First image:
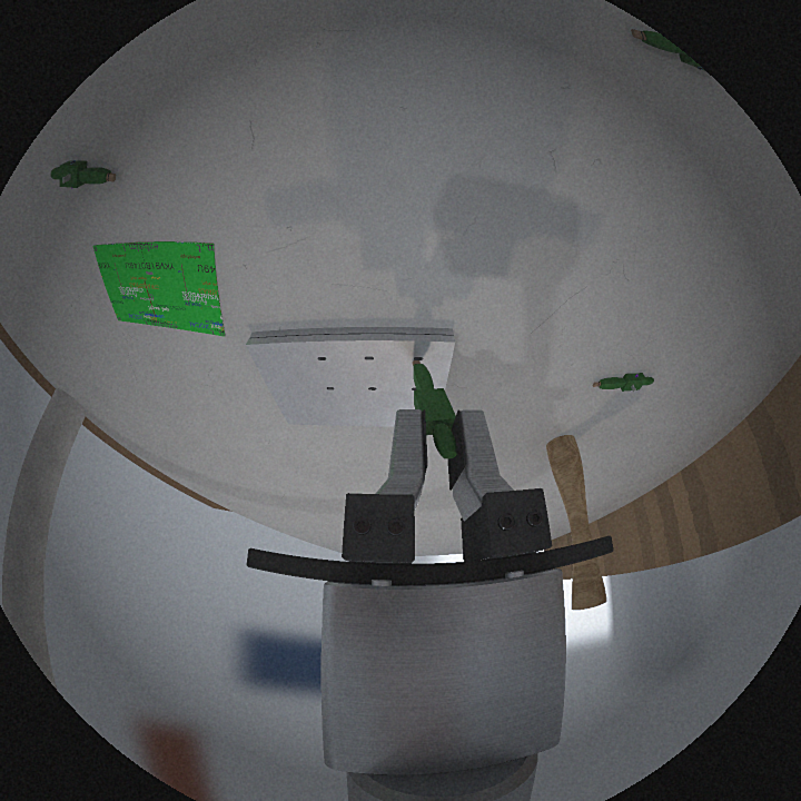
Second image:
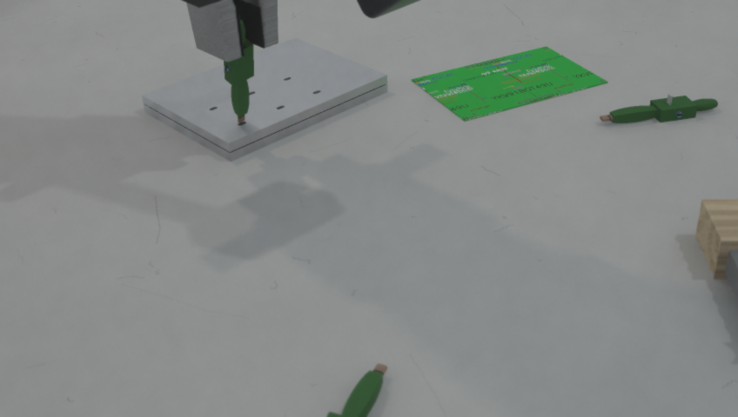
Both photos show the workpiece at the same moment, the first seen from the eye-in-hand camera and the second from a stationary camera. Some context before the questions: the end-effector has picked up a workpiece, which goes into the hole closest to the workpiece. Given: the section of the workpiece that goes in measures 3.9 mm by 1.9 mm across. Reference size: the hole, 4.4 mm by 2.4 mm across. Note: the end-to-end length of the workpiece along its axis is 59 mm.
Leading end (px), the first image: (416, 362)
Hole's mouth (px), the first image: (418, 358)
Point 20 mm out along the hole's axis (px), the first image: (420, 392)
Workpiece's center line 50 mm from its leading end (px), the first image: (442, 435)
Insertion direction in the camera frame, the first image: [0.01, -0.81, 0.59]
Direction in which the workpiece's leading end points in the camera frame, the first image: [-0.13, -0.59, 0.80]
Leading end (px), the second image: (241, 120)
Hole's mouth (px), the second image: (242, 123)
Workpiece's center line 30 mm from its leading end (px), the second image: (239, 73)
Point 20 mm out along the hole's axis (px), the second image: (237, 84)
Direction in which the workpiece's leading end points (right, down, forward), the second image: [-0.07, 0.63, 0.77]
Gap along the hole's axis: 1 mm
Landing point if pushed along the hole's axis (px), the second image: (241, 121)
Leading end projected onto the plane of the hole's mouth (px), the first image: (416, 361)
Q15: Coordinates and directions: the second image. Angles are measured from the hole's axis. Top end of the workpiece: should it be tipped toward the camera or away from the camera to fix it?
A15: away
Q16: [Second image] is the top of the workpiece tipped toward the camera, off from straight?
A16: yes
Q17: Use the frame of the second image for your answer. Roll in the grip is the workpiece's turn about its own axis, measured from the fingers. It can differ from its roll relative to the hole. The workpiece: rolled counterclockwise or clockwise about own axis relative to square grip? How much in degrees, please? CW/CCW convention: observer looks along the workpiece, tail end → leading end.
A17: Hard to tell from this view: somewhere between 26 degrees clockwise and 12 degrees counterclockwise. A closer look or another angle would help.
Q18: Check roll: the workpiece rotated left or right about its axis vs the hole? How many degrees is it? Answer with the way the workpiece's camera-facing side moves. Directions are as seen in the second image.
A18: Hard to tell from this view: somewhere between 16 degrees left and 22 degrees right. A closer look or another angle would help.
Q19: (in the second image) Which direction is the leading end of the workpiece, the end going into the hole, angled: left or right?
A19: left
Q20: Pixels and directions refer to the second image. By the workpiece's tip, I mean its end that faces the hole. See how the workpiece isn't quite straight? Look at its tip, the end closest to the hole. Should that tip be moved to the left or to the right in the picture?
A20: Right
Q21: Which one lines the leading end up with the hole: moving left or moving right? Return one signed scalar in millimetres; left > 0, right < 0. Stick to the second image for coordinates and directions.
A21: 0
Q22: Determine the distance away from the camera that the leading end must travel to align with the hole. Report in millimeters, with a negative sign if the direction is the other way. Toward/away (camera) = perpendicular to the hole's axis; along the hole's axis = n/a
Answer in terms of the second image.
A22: -2
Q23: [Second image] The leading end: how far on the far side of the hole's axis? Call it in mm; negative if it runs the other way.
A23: 2
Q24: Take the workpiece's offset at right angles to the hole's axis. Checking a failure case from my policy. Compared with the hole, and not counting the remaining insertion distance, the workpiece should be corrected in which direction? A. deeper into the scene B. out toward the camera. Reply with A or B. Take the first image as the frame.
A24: B
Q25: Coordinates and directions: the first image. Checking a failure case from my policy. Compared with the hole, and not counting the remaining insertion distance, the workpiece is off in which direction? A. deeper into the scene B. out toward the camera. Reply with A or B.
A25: A
